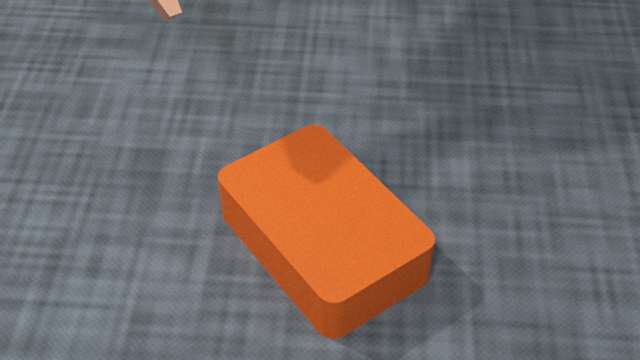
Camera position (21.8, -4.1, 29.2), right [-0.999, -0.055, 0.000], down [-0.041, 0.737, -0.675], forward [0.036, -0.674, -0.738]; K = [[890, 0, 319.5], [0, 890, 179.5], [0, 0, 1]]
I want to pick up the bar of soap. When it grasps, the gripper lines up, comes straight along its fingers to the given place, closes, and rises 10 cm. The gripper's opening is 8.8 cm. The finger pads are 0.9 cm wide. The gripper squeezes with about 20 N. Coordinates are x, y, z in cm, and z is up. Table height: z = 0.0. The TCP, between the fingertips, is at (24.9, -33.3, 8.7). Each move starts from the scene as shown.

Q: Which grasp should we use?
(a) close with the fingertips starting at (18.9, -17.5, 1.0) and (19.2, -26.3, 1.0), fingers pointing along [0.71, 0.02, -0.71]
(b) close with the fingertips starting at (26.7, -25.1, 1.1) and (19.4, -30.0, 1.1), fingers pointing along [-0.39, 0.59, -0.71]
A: (b)

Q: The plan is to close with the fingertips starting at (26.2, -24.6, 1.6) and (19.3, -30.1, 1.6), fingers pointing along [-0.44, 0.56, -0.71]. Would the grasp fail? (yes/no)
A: no

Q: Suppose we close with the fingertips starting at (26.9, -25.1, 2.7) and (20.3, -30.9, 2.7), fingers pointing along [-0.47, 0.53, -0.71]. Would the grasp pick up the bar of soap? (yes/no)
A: no

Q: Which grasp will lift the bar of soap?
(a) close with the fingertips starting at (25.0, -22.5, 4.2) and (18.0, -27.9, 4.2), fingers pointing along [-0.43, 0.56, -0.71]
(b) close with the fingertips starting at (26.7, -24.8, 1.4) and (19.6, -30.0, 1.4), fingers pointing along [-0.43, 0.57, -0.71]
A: (b)

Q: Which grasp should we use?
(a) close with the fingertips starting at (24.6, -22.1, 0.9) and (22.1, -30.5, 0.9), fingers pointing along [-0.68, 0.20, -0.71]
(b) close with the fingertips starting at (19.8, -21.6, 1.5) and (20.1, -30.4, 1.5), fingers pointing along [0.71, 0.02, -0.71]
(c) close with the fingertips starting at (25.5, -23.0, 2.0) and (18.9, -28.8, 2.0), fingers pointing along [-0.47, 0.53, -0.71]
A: (c)

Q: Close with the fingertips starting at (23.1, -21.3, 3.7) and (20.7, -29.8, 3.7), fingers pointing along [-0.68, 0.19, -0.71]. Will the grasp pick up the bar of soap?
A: No.

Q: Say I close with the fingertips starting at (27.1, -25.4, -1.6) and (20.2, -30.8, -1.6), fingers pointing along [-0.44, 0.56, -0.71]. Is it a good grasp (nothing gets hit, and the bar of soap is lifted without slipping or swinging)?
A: No.
